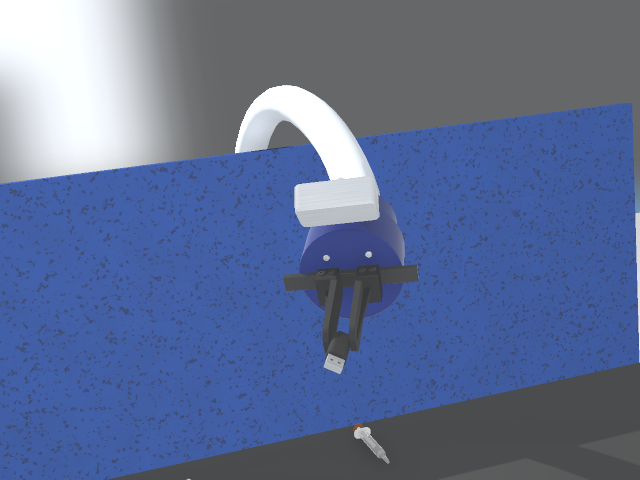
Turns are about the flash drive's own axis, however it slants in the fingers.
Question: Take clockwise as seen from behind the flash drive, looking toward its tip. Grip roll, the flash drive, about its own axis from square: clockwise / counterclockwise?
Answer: counterclockwise
